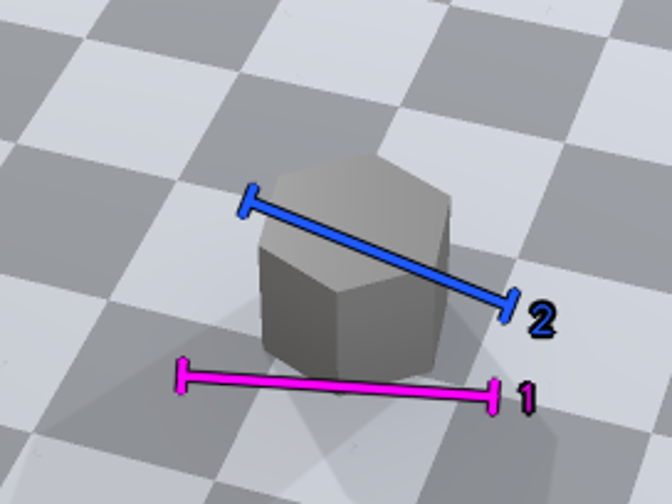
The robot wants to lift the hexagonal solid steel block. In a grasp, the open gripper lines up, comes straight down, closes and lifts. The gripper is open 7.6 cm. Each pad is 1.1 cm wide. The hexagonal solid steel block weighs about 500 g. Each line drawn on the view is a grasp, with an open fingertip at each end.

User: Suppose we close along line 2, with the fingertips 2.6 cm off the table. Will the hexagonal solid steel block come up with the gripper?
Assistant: Yes.
